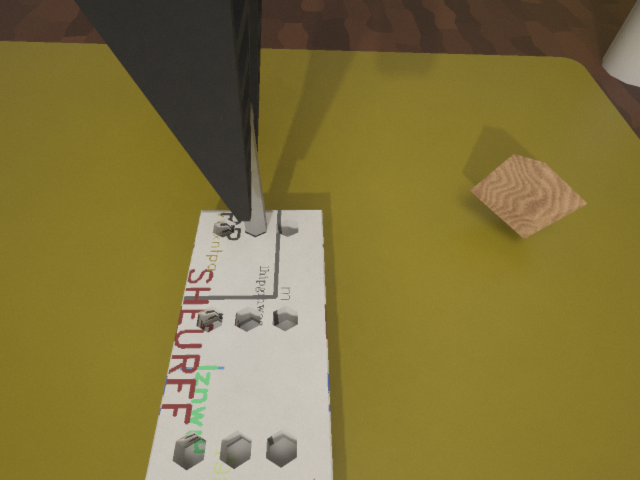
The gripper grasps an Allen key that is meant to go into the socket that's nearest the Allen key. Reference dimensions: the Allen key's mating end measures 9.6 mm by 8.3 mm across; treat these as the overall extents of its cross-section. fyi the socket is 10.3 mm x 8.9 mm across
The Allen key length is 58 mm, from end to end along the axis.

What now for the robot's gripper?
It's lined up and straight, so push it straight in.
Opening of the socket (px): [256, 227]
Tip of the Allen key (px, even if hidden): [256, 227]
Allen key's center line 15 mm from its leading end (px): [252, 203]
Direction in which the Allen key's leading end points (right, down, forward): [-0.02, 0.61, 0.79]
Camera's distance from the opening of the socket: 16.9 cm
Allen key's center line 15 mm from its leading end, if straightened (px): [252, 203]
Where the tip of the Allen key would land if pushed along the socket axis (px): [256, 227]
